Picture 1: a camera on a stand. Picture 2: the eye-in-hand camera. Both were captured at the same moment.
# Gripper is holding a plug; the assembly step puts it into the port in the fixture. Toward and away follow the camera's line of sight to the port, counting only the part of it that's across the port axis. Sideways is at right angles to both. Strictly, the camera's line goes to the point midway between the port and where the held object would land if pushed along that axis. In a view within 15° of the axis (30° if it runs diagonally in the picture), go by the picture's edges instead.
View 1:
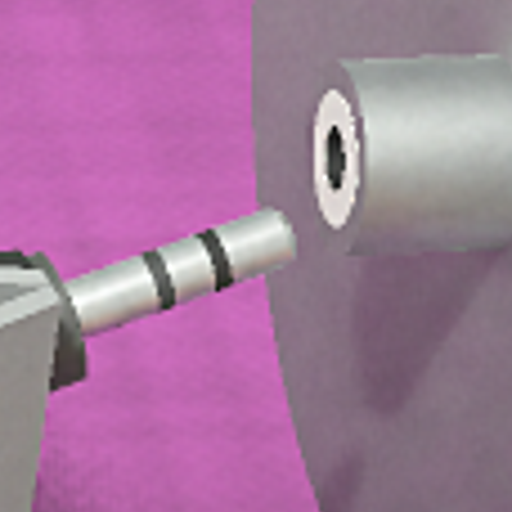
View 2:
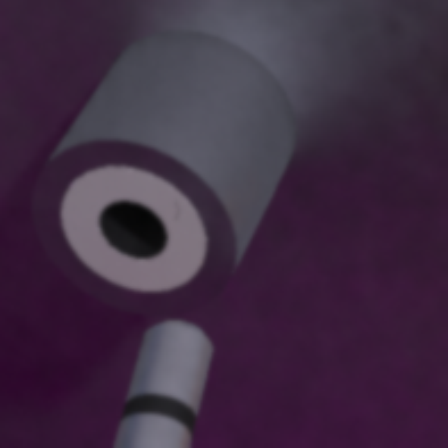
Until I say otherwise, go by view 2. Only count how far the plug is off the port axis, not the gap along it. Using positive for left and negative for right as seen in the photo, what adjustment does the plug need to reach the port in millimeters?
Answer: +5 mm
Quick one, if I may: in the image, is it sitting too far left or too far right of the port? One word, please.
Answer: right
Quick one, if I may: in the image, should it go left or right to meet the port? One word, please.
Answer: left
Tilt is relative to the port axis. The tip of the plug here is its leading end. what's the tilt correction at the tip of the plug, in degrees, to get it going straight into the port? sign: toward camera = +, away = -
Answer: -12°
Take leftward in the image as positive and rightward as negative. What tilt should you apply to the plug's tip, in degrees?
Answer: -12°
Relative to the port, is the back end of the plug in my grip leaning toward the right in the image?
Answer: Yes
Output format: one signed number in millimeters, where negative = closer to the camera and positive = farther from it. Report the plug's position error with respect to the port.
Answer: 1
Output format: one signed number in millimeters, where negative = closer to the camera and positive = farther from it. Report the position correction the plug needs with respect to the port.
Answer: -1
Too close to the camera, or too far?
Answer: Too far.
